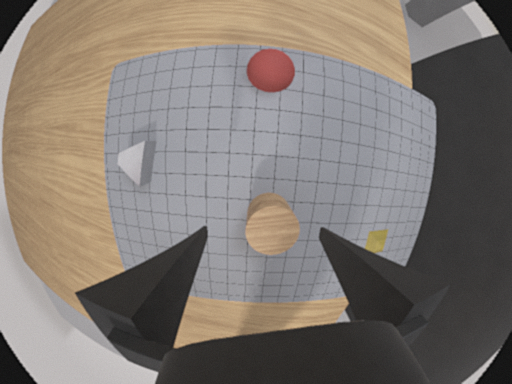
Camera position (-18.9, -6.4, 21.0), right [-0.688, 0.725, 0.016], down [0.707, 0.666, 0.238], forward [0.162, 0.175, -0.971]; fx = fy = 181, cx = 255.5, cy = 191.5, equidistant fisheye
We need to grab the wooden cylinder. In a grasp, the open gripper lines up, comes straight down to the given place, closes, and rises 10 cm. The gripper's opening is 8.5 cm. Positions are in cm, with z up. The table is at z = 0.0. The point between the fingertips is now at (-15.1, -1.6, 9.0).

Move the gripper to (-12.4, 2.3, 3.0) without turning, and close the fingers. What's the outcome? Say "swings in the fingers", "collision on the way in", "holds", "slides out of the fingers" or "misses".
slides out of the fingers

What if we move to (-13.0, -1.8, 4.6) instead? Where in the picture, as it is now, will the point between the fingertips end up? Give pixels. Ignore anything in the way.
(246, 225)

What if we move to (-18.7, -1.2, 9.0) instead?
(303, 202)

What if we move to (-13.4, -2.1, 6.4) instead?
(245, 229)

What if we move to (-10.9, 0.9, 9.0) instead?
(250, 281)

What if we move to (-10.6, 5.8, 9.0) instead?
(286, 306)

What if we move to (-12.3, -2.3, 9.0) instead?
(232, 250)

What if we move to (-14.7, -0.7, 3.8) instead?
(265, 218)

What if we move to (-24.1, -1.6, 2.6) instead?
(319, 145)
